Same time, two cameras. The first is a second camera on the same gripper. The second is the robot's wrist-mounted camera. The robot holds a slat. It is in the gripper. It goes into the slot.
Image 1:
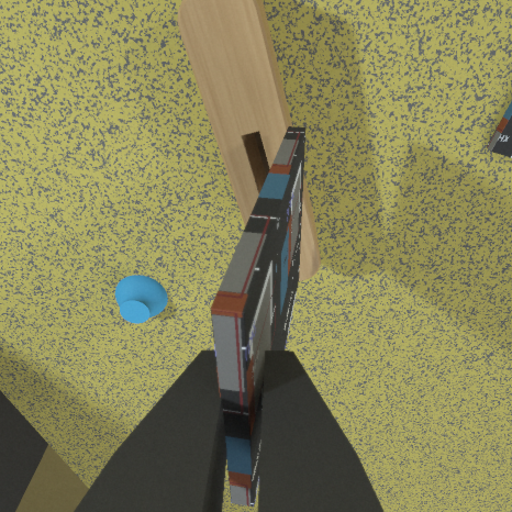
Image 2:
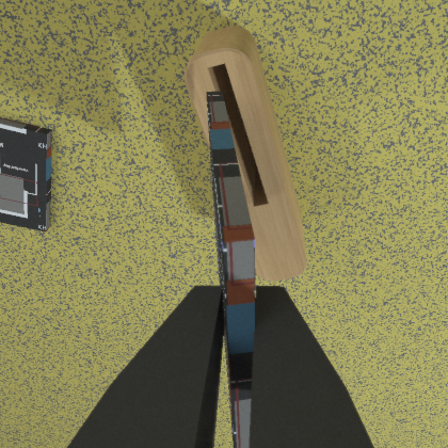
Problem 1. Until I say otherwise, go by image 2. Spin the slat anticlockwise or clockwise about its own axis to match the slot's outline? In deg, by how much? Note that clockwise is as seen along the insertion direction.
15.0 deg anticlockwise
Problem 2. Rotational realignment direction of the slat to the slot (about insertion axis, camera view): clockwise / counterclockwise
counterclockwise
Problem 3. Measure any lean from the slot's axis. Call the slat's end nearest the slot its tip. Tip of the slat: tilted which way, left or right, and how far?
8.6° to the left
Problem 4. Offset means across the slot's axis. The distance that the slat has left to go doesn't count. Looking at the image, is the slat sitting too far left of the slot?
Yes
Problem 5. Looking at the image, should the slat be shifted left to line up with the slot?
No
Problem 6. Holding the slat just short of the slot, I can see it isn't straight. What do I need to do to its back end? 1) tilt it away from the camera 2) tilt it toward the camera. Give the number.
1
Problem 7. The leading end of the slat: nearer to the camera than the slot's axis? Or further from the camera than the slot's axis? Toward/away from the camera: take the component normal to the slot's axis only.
Further
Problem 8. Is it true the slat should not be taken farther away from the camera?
Yes
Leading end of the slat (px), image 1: (294, 211)
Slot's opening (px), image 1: (272, 210)
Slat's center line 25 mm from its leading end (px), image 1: (285, 245)
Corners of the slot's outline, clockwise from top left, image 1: (241, 136), (259, 131), (298, 272), (284, 275)
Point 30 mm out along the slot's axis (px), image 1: (272, 246)
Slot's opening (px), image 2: (240, 142)
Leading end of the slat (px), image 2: (218, 170)
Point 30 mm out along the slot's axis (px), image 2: (236, 176)
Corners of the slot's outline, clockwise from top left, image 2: (207, 68), (224, 63), (268, 203), (253, 206)
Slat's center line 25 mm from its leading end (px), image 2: (222, 201)
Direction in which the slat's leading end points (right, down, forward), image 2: [-0.16, -0.47, 0.87]
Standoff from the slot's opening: 13.9 mm
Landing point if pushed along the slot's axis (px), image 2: (221, 155)
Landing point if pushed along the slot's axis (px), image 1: (293, 196)
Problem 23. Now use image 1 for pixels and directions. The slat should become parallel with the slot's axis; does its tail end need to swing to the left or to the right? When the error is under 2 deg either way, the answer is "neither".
Right
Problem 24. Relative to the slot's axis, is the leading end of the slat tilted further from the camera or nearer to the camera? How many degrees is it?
2.4 deg nearer
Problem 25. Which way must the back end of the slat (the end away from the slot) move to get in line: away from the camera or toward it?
Toward it
